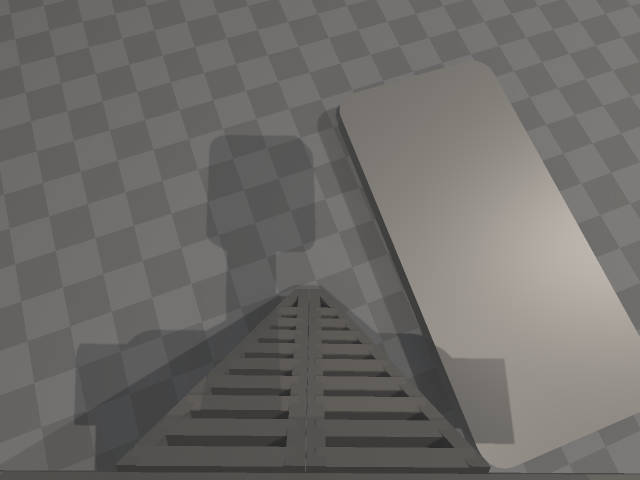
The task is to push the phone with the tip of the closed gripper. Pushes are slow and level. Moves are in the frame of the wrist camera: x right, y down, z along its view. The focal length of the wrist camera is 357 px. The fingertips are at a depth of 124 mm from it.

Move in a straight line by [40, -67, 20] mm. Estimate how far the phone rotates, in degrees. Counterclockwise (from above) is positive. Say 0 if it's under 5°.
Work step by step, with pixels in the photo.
The push goes from [309, 296] to [409, 121].
In the photo, it goes mostly up.
The center of mass is at [481, 236].
The push's line passes left of the center of mass.
Pushing up, left of the center of mass, turns it clockwise.
Answer: -23

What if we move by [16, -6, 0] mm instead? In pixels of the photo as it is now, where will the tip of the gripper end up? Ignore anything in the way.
[354, 278]

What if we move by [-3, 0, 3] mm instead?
[302, 294]
